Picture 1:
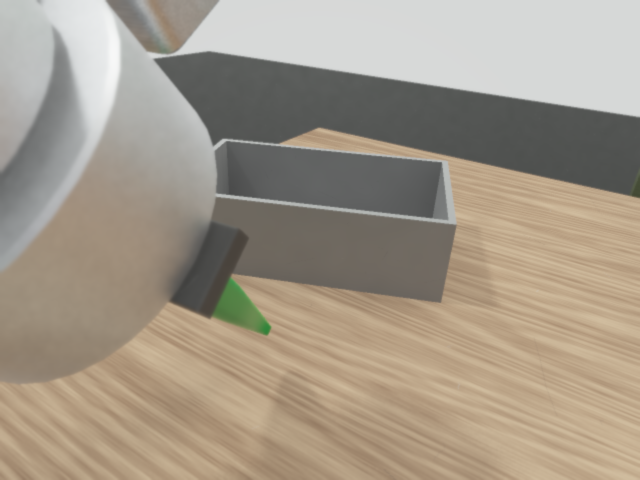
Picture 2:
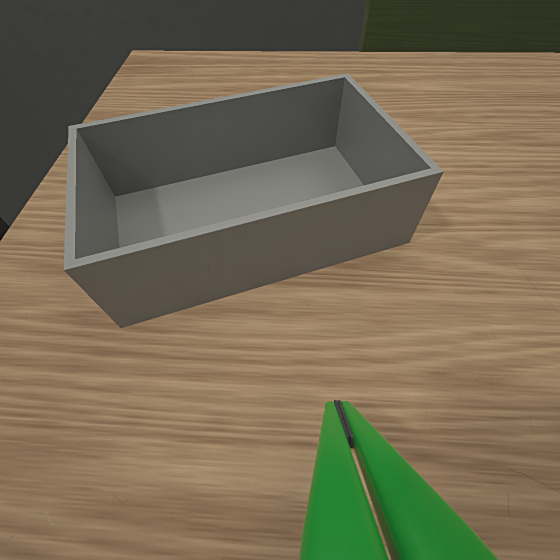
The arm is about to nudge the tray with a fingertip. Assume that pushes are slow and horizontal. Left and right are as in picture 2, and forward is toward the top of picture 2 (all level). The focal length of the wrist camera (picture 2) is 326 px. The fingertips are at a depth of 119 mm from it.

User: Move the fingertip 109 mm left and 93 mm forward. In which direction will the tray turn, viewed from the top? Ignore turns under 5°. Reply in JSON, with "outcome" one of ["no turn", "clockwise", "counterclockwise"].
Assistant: {"outcome": "clockwise"}
